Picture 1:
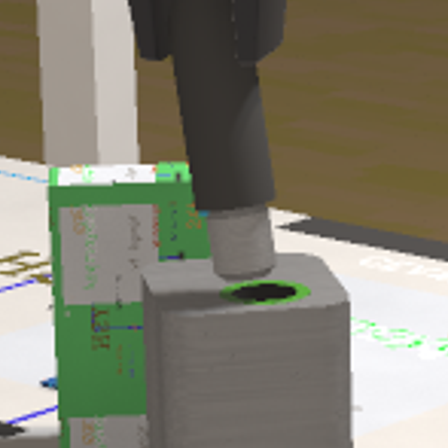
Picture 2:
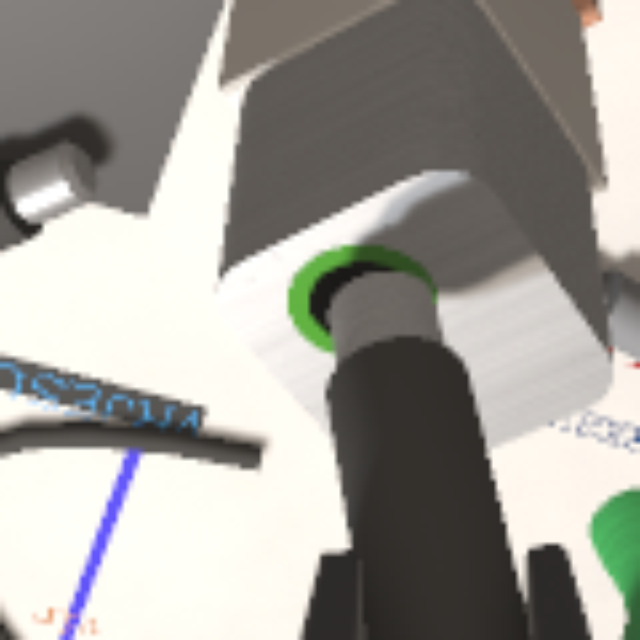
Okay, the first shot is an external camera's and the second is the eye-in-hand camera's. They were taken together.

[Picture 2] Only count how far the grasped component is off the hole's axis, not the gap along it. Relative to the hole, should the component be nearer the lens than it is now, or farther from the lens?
Farther
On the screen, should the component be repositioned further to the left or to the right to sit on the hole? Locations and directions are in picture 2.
It should be repositioned further to the left.
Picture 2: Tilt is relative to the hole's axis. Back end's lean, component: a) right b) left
a
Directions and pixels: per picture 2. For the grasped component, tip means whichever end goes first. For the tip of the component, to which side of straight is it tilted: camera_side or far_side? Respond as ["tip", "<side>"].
["tip", "camera_side"]
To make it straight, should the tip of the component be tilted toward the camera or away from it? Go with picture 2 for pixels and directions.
The tip should be tilted 2° away from the camera.
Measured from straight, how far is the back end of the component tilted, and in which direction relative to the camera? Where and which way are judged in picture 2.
2°, away from the camera
